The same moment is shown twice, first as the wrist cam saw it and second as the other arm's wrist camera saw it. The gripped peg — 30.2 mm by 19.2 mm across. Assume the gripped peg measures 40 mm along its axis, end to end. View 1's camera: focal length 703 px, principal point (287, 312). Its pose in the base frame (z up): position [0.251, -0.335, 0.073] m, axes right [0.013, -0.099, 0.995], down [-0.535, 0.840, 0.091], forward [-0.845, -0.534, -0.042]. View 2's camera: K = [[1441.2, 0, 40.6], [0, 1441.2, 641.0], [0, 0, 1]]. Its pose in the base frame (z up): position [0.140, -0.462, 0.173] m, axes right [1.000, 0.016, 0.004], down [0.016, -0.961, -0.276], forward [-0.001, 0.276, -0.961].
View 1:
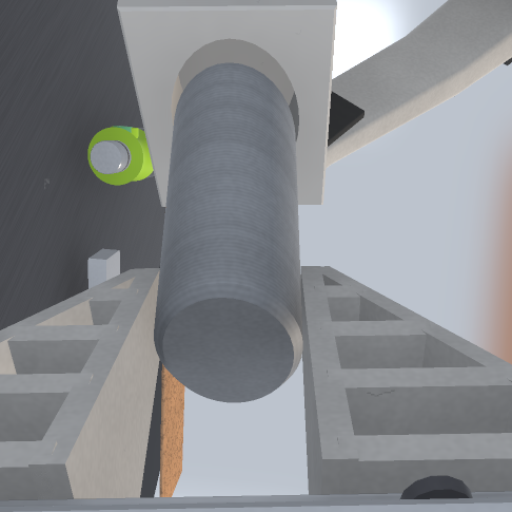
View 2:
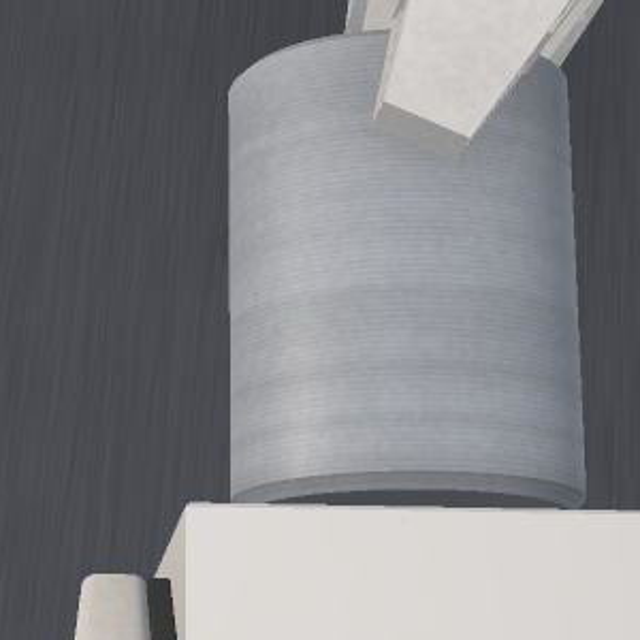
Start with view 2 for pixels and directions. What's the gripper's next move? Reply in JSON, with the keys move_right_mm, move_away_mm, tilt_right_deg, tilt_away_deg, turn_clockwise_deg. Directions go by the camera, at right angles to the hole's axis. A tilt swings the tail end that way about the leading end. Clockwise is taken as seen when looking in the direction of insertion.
{"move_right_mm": 0.0, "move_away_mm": 0.0, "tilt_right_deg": 0, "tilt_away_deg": 0, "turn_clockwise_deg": 0}
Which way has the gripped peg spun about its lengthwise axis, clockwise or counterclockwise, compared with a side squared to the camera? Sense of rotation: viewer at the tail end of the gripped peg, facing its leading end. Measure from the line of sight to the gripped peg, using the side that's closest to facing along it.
counterclockwise
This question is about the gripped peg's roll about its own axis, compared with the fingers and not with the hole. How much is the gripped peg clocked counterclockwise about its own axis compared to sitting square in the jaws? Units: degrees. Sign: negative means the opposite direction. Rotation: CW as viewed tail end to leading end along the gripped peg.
0
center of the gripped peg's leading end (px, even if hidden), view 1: (235, 136)
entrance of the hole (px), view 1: (235, 122)
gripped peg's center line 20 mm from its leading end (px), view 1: (232, 235)
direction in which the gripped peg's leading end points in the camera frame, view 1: [-0.02, -0.84, 0.53]
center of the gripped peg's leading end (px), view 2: (406, 515)
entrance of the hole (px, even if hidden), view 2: (407, 551)
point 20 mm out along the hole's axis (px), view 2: (402, 327)
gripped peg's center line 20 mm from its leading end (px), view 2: (401, 293)
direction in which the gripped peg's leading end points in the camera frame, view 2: [-0.02, 0.99, -0.16]
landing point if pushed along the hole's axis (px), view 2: (407, 551)
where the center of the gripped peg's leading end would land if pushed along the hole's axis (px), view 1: (235, 122)
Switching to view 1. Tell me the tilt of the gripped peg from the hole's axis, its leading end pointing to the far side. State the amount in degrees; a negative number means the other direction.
0
